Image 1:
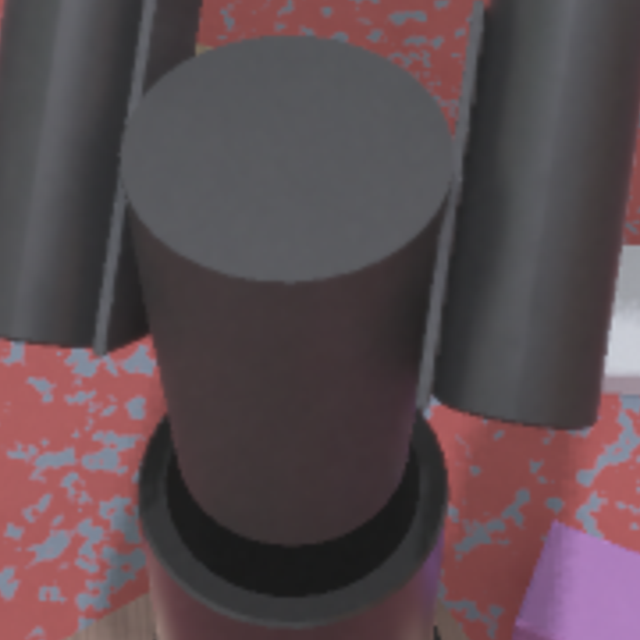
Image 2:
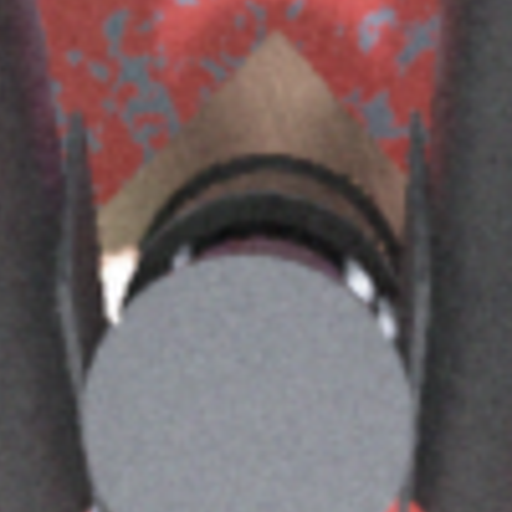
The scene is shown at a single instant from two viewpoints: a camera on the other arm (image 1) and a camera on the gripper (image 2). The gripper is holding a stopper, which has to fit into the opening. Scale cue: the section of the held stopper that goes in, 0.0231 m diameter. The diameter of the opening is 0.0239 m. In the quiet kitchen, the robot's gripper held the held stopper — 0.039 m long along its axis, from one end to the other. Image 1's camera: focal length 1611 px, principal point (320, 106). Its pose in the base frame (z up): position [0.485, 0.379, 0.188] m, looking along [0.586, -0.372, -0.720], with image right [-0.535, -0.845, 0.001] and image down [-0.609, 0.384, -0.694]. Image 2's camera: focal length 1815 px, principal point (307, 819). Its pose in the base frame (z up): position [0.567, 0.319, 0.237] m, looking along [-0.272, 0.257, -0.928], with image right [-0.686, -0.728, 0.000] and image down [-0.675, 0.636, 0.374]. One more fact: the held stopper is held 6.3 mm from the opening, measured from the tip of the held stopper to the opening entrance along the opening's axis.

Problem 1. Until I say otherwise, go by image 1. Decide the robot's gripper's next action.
It's lined up and straight, so guide it straight in.
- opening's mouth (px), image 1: (293, 478)
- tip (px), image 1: (292, 440)
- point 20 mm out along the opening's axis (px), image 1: (290, 354)
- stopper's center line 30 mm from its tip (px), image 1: (288, 229)
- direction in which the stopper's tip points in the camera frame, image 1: [0.00, 0.69, 0.72]
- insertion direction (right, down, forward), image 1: [0.00, 0.69, 0.72]
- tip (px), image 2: (260, 355)
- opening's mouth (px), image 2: (262, 348)
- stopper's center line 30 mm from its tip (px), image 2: (251, 407)
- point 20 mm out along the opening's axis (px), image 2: (256, 378)
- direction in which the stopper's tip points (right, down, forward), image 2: [0.00, -0.37, 0.93]
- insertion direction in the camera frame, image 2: [0.00, -0.37, 0.93]
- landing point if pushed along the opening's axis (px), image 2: (262, 346)
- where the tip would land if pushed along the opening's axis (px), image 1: (293, 477)
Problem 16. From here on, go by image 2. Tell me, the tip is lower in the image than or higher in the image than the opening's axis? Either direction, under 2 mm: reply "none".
none
